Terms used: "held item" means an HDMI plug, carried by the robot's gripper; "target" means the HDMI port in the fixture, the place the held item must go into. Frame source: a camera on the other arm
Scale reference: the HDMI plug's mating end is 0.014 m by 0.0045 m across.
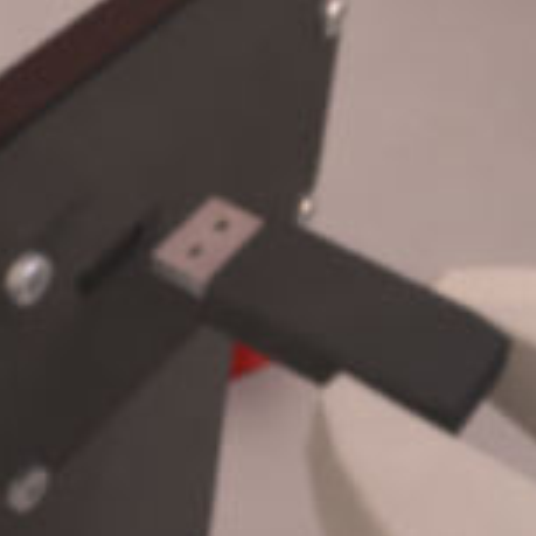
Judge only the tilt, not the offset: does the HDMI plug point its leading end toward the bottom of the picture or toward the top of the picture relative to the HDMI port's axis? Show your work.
Leading end at (180, 237)
30 mm back along its center line: (383, 341)
If it were straight, that would be at (381, 347)
The difference has a component of 6.6 px toward the top of the picture
At about 8.21 px/mm, that's 6.6 / 8.21 = 0.8 mm
Its rear end leans asin(0.8 / 30) = 2° that way, so its leading end points toward the bottom of the picture
=> Down
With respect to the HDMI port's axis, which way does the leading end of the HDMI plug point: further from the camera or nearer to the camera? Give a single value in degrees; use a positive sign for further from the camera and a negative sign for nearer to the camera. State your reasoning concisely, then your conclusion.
Leading end at (180, 237)
30 mm back along its center line: (383, 341)
If it were straight, that would be at (381, 347)
The difference has a component of 1.0 px nearer to the camera
At about 2.12 px/mm, that's 1.0 / 2.12 = 0.5 mm
Its rear end leans asin(0.5 / 30) = 1° that way, so its leading end points further from the camera
=> 1
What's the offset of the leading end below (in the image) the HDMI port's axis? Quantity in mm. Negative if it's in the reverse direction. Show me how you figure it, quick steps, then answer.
Leading end at (180, 237), HDMI port at (110, 262)
Gap along the axis ≈ 6.9 mm
Pushed straight in, it lands at (138, 213)
Its miss has a component of 56.3 px toward the top of the picture
Scale that way ≈ 7.53 px/mm
Offset = 56.3 / 7.53 = 7.5 mm
=> -7.5
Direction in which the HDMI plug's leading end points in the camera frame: [-0.79, -0.36, 0.50]
